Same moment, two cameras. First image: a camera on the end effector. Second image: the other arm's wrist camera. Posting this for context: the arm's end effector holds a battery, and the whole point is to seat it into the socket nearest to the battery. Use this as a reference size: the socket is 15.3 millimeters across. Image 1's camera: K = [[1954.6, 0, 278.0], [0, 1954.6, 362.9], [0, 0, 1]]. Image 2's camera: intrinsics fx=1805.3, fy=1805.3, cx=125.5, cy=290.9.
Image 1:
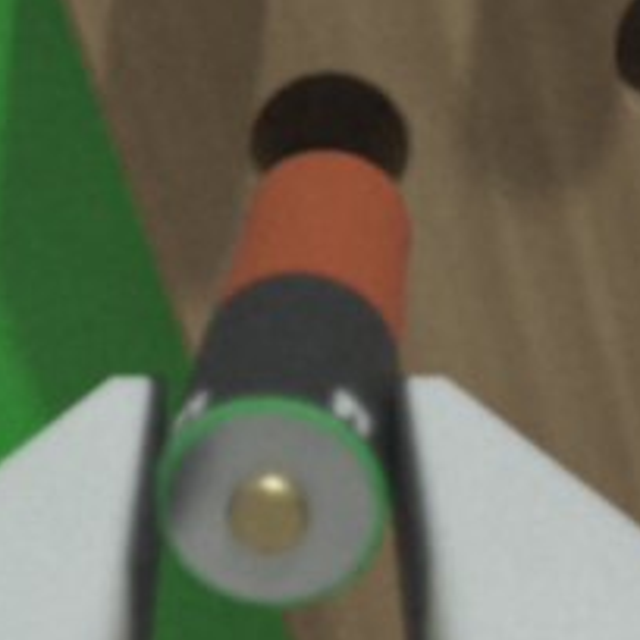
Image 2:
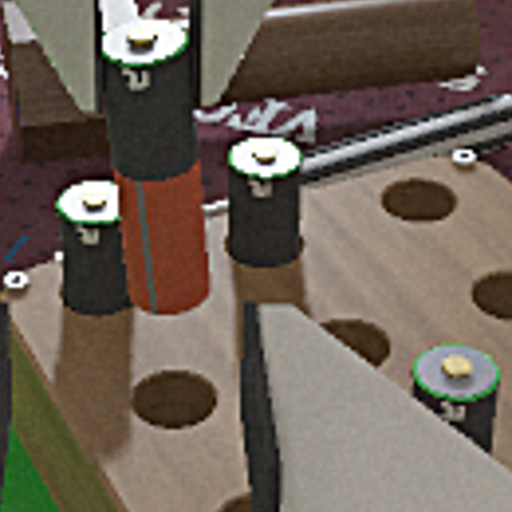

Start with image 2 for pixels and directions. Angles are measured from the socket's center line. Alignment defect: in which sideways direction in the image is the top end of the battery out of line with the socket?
Left
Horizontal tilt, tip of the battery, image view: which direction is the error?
Right
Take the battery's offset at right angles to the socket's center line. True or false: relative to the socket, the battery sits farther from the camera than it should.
True
